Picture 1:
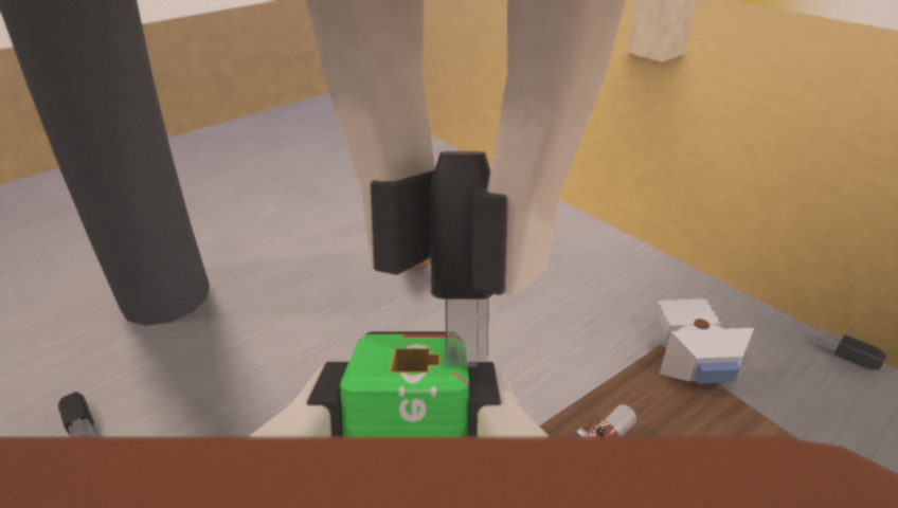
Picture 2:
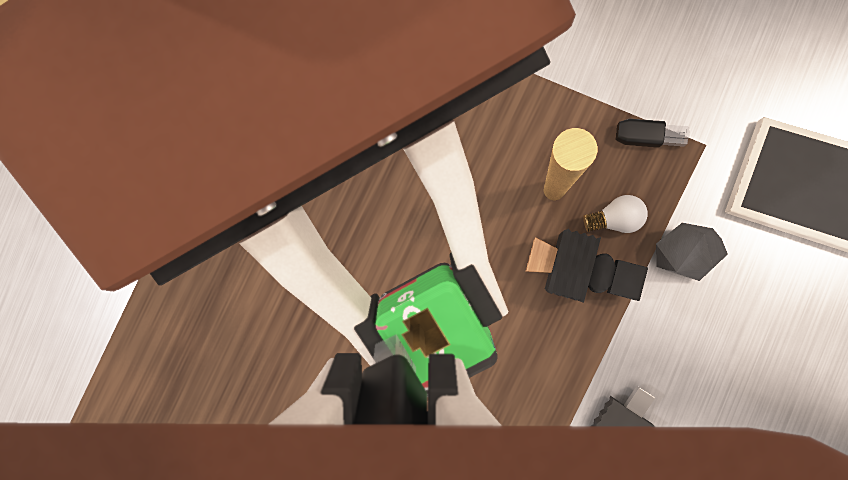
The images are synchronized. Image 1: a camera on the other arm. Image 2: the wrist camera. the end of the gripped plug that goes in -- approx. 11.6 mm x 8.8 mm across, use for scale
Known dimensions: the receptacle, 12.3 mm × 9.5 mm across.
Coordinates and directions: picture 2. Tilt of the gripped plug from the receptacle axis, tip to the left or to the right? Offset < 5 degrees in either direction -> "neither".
neither
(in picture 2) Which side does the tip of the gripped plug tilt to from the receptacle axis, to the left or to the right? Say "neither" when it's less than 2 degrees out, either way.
neither
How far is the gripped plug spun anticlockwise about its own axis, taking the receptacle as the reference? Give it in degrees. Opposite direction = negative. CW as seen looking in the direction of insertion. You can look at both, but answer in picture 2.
-2
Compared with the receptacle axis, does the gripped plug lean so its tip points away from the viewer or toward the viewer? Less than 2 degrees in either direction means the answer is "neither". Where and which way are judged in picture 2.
neither
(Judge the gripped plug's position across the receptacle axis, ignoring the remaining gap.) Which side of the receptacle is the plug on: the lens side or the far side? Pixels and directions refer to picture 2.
the far side
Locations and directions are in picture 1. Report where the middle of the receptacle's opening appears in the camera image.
(411, 360)
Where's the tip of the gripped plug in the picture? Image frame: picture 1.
(461, 356)
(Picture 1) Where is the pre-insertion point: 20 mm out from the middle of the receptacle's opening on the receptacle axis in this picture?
(409, 268)
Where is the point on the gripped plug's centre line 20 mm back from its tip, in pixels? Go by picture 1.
(462, 266)
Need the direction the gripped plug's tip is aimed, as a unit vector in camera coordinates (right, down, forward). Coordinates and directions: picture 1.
[0.00, 0.98, 0.22]
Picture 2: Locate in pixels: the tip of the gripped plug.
(395, 355)
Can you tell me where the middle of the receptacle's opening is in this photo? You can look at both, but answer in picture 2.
(426, 333)
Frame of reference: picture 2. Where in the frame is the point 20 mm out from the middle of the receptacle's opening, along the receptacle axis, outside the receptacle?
(429, 370)
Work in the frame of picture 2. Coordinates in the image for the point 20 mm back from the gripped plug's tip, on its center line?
(393, 395)
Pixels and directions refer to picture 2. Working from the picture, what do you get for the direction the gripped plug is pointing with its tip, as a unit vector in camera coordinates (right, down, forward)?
[-0.03, -0.29, 0.96]
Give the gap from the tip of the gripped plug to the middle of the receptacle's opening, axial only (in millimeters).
0.2
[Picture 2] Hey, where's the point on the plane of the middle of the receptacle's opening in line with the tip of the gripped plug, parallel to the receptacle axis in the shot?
(395, 355)
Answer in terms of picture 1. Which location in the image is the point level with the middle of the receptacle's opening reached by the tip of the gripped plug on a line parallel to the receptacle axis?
(461, 357)
